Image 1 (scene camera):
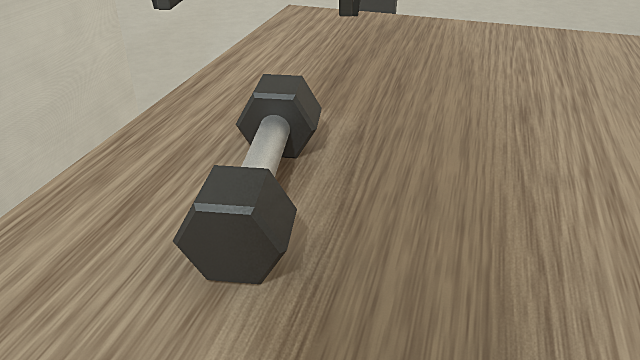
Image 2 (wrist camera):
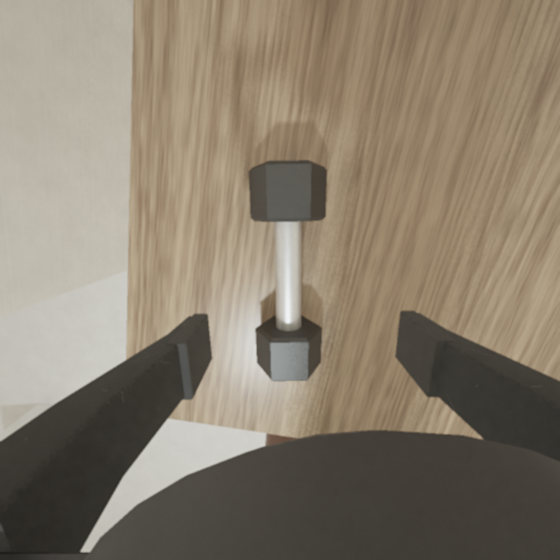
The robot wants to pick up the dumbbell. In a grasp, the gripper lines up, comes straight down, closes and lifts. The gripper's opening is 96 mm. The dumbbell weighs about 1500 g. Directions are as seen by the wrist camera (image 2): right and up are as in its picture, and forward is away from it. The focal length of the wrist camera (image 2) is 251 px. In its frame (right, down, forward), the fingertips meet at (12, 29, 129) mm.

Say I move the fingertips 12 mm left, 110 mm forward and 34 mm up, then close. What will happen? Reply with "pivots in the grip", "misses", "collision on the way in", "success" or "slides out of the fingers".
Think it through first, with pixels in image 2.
Open fingertips: (230, 275) and (330, 273)
Their height above the table: 22 mm
Way in: clear.
The fingers overlap it by 18 mm from their tips.
Width at the pads: 23 mm
Once gripped, the pads press on it head-on.
Weight: about 1500 g
Center of mass: (288, 276), 1 mm horizontally from the middle of where it's gripped
The pads can hold that.
Answer: success

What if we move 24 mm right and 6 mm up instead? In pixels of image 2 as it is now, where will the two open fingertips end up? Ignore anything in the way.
(256, 324) and (443, 322)

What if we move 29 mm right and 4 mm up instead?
(265, 330) and (452, 327)

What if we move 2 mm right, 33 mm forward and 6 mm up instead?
(227, 315) and (376, 313)

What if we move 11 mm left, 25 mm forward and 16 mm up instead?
(204, 301) and (360, 299)
